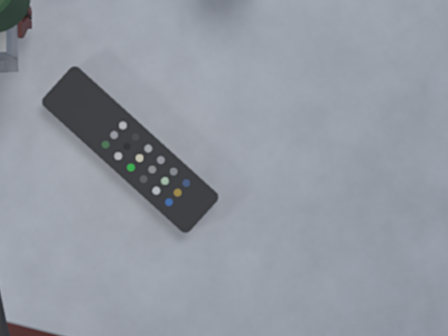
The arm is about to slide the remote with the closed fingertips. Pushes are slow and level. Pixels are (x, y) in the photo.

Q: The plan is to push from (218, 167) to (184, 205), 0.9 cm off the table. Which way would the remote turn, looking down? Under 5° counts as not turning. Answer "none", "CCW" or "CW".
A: CW
